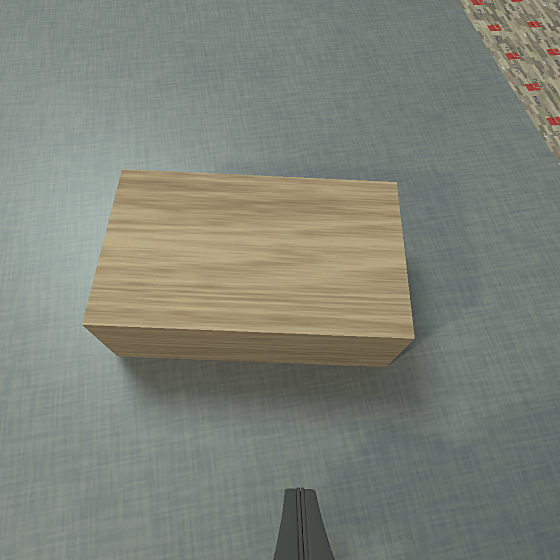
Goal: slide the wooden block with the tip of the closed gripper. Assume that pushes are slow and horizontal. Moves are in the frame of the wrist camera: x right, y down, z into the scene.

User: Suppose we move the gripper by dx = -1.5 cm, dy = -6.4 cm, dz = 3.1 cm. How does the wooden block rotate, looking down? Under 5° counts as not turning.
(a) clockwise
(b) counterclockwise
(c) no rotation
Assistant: c

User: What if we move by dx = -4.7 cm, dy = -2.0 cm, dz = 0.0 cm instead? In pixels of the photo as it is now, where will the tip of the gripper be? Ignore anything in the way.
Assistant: (135, 425)
